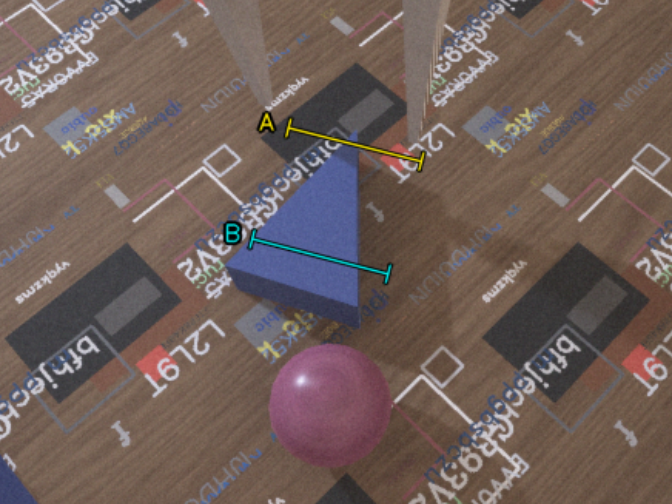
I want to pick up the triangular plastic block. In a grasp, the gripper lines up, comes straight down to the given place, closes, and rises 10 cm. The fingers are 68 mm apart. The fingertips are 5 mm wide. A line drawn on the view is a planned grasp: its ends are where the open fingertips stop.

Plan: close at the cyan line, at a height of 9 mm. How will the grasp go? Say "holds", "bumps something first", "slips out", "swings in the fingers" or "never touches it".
holds
